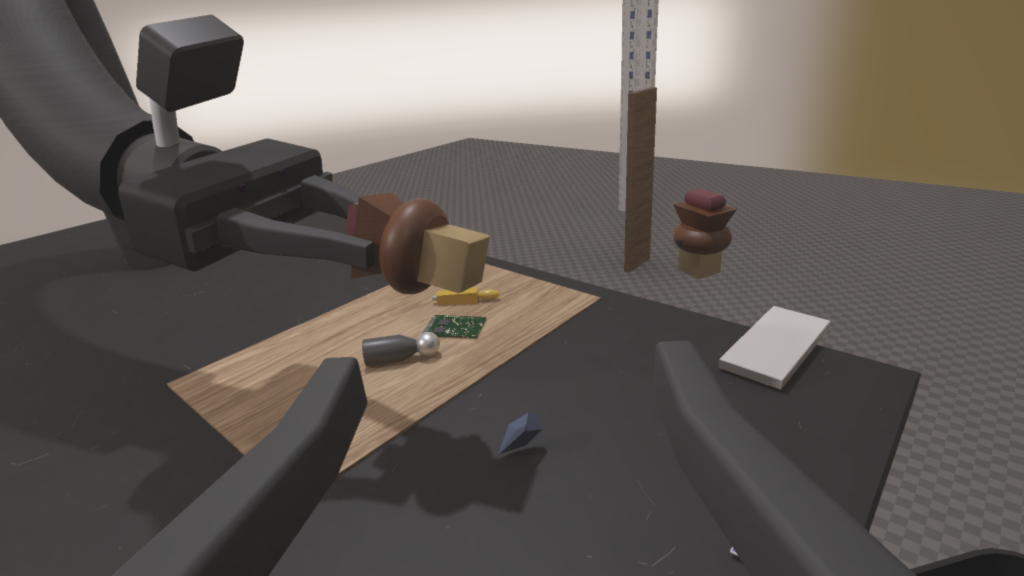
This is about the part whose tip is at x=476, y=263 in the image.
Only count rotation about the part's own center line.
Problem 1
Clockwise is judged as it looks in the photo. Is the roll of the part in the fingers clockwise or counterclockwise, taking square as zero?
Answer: clockwise

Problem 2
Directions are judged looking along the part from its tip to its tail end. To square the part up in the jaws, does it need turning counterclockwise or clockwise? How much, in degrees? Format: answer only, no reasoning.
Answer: counterclockwise, 14 degrees

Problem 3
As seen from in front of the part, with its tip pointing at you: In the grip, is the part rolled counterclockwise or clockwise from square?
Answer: clockwise

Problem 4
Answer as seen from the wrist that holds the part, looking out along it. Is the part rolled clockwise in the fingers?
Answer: no
